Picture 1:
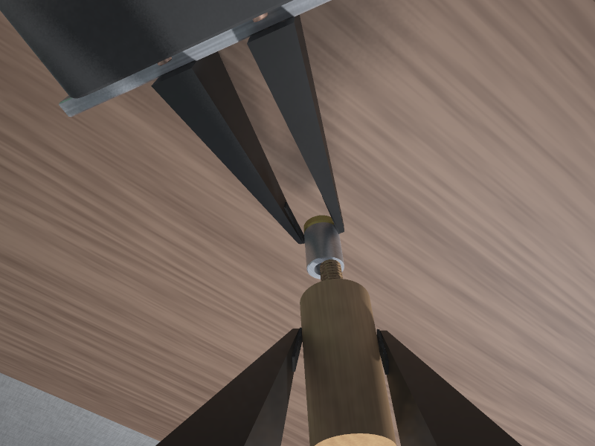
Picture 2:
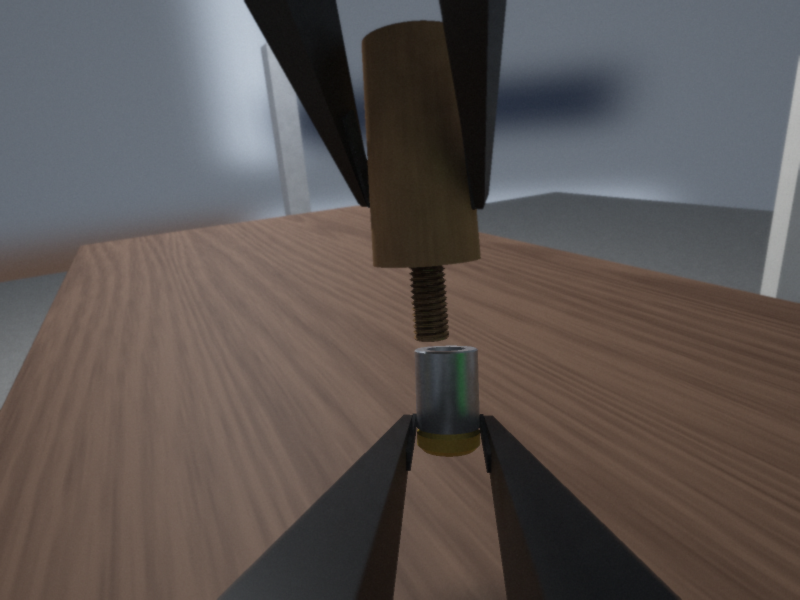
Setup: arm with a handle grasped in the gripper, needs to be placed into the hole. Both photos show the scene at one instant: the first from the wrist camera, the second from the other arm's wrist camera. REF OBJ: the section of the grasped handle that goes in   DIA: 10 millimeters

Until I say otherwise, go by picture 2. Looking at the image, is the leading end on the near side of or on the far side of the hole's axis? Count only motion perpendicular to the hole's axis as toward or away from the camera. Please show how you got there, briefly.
Picture 2: leading end at [431, 337], hole at [445, 348]
Picture 1: leading end at [330, 266], hole at [325, 268]
Let g be the gap along the axis, d the offset away from picture 2's camera, and s the offset to the right in picture 2
s ≈ -3.9 mm
In picture 2 it looks 3.0 mm out along the axis: 0.99 g + 0.11 d = 3.0
In picture 1 it looks -0.8 mm out along the axis: 0.81 g + 0.56 d + 0.16 s = -0.8
Solving: g = 3.7 mm, d = -5.6 mm
So: near side

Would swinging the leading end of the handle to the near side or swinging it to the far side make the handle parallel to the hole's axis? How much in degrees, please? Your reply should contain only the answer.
9° to the near side

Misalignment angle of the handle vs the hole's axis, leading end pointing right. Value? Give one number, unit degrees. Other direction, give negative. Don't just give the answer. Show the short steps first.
Leading end at [431, 337]
50 mm back along its center line: [418, 149]
If it were straight, that would be at [426, 154]
The difference has a component of 7.0 px left
At about 3.77 px/mm, that's 7.0 / 3.77 = 1.9 mm
Its rear end leans asin(1.9 / 50) = 2° that way, so its leading end points right
So: 2

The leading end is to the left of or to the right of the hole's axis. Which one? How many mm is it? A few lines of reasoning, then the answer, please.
Leading end at [431, 337], hole at [445, 348]
Gap along the axis ≈ 3.6 mm
Pushed straight in, it lands at [432, 351]
Its miss has a component of 13.9 px left
Scale that way ≈ 3.59 px/mm
Offset = 13.9 / 3.59 = 3.9 mm
So: 3.9 mm left
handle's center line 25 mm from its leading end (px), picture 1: [335, 310]
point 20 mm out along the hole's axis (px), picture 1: [330, 306]
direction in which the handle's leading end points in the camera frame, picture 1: [-0.02, -0.61, 0.79]
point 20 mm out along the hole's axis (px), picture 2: [444, 278]
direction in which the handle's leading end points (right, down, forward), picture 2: [0.08, 0.98, 0.16]
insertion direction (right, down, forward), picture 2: [0.03, 1.00, 0.01]
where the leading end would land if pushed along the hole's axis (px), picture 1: [329, 260]
